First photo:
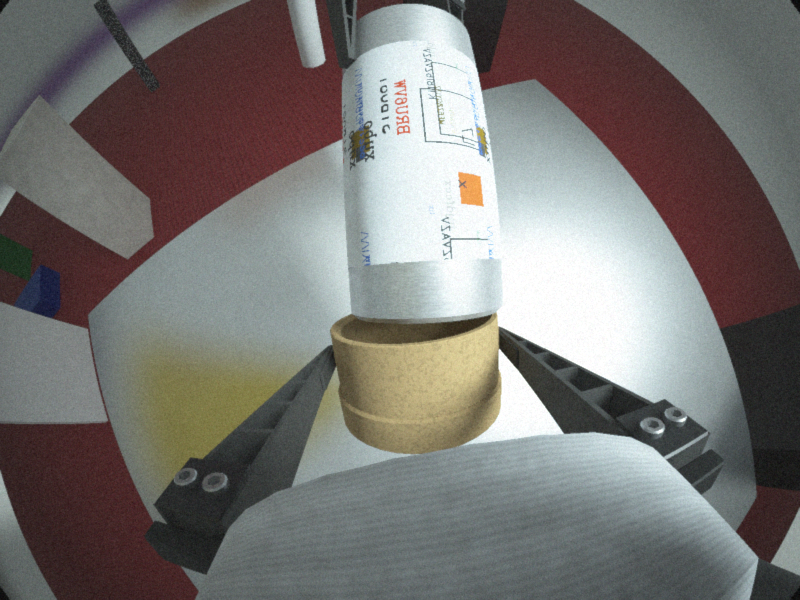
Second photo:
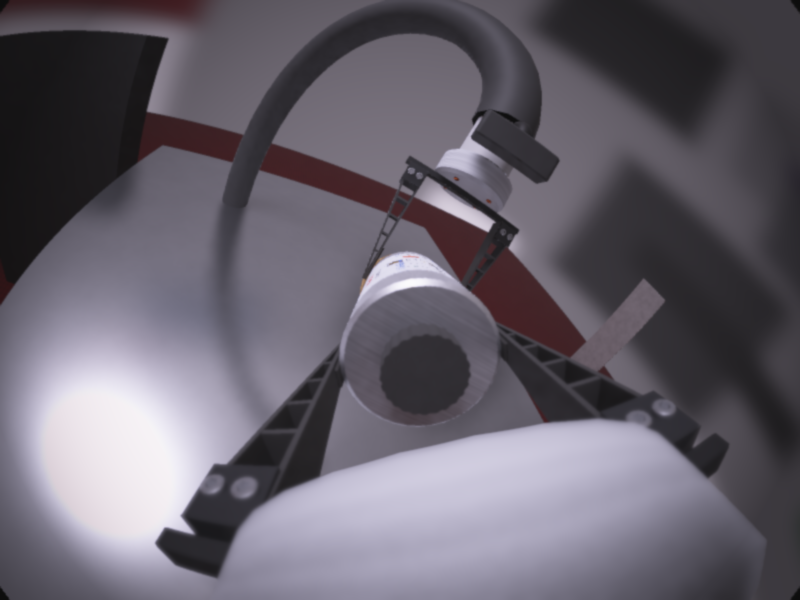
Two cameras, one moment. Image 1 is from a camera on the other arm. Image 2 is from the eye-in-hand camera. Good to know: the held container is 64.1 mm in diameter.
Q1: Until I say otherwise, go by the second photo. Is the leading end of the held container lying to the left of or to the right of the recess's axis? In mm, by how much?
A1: left, 1.8 mm
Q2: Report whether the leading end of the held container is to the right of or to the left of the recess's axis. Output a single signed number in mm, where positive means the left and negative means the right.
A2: +1.8
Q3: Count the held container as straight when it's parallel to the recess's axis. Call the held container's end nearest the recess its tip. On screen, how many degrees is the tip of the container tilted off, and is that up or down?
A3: 4°, up
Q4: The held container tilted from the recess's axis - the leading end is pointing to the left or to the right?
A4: right
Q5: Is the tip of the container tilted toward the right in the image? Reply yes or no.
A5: yes
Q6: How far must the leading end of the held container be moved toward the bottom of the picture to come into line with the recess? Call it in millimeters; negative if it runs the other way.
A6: +9.0
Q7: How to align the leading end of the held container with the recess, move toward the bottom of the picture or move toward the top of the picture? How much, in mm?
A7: down, 9.0 mm
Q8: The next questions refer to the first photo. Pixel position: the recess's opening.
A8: (413, 316)
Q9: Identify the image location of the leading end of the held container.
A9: (427, 311)
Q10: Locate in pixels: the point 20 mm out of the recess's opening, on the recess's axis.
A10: (408, 272)
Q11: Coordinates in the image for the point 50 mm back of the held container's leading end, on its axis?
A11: (420, 194)
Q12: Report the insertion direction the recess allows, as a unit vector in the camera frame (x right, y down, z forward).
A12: [0.11, 0.98, 0.19]
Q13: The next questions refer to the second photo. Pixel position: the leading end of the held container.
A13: (405, 291)
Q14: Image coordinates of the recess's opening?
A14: (407, 301)
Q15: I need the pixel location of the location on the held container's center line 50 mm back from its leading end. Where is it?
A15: (409, 306)
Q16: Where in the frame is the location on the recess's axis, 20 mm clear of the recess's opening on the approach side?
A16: (411, 305)
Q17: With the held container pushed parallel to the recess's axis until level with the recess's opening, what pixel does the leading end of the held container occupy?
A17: (405, 290)
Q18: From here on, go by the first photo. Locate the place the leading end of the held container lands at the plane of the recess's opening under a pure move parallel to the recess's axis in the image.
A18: (428, 319)
